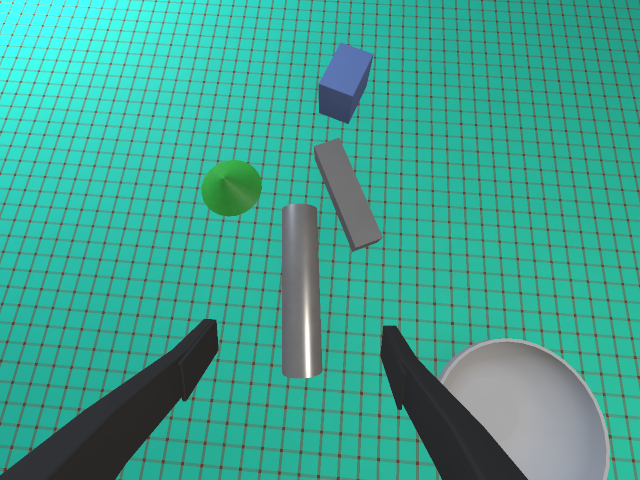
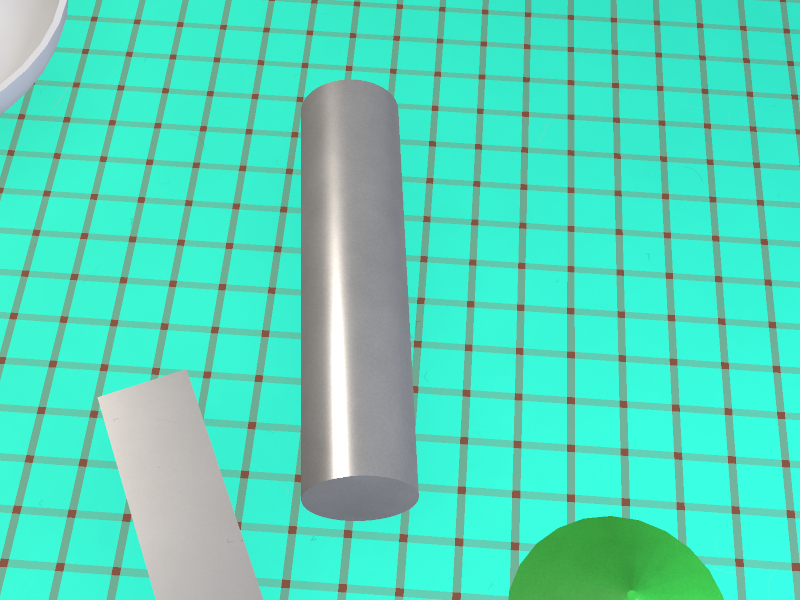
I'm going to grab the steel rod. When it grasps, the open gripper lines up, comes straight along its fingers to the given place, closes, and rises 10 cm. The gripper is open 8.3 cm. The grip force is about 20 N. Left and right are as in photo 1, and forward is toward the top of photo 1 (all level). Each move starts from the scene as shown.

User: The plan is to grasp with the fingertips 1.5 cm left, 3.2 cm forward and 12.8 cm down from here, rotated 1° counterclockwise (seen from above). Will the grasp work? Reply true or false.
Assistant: false

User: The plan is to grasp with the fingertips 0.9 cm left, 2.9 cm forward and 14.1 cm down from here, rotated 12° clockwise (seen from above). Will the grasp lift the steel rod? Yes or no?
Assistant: No

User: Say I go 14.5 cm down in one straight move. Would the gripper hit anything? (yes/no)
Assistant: no
